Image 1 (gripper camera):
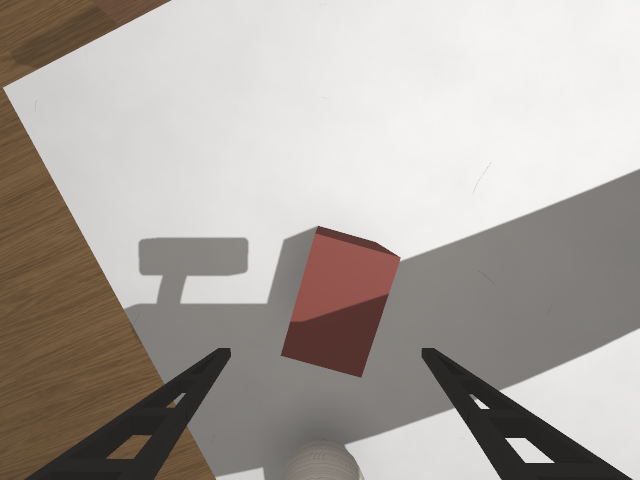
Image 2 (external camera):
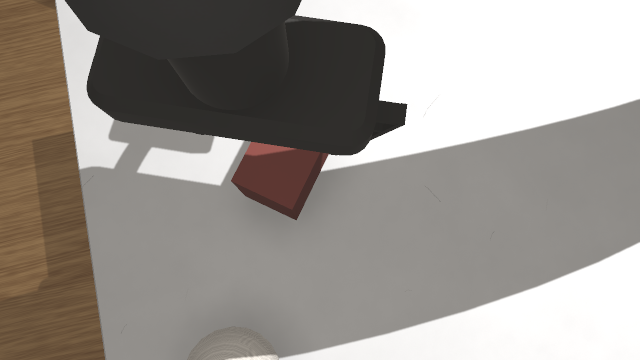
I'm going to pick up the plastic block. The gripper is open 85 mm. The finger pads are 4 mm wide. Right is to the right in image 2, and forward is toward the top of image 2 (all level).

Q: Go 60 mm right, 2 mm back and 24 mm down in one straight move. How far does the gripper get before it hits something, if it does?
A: All the way
